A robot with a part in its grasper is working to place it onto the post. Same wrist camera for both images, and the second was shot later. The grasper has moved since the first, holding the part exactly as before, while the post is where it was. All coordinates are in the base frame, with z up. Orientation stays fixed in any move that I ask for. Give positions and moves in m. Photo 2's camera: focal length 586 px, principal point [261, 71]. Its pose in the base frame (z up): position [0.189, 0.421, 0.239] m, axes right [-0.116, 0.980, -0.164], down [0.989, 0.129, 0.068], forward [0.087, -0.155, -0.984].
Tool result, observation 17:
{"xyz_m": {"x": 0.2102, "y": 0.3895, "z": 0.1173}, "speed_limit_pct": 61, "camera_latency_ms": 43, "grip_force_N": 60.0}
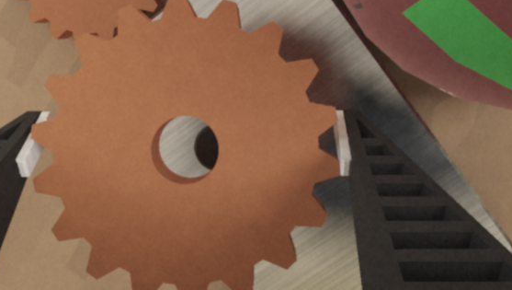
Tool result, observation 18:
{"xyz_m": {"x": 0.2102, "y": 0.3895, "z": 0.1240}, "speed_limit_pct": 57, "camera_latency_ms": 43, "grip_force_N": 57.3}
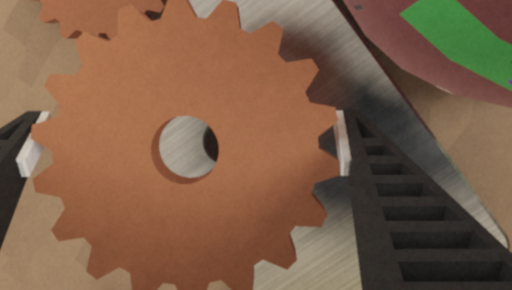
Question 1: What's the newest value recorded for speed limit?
57%
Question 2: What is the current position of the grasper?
{"x": 0.2102, "y": 0.3895, "z": 0.1240}
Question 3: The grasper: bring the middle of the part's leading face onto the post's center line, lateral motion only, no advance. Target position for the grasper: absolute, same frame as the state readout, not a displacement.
{"x": 0.2112, "y": 0.3936, "z": 0.1240}
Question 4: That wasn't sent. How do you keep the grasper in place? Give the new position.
{"x": 0.2102, "y": 0.3895, "z": 0.1240}
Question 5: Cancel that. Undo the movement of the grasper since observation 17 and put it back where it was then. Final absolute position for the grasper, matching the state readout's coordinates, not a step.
{"x": 0.2102, "y": 0.3895, "z": 0.1173}
